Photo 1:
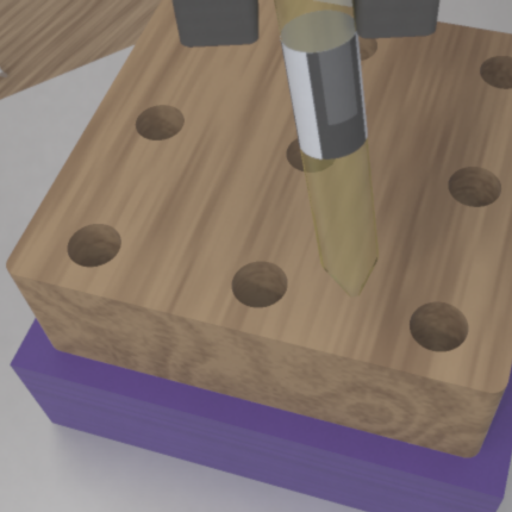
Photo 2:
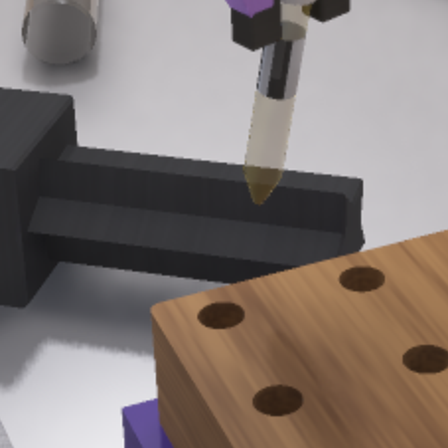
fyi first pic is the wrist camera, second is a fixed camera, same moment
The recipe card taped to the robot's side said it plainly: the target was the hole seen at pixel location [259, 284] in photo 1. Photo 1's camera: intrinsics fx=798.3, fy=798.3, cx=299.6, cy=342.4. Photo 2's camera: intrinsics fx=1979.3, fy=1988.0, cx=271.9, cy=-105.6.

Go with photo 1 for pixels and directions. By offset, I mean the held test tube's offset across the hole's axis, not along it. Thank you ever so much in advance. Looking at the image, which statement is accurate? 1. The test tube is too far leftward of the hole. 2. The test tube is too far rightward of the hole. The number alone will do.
2
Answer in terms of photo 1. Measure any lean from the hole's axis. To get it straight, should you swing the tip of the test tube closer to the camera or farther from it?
farther
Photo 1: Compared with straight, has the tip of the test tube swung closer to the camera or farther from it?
closer
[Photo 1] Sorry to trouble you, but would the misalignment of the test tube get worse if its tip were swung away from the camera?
No
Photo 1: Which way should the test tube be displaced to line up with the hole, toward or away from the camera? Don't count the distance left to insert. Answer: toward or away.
away
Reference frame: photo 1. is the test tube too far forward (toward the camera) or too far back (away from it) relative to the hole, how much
too far forward, 16.6 mm
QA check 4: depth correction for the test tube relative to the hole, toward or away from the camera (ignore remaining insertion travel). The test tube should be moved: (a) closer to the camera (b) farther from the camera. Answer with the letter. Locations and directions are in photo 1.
b
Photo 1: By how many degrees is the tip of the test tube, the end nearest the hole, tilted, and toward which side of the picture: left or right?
6° to the right
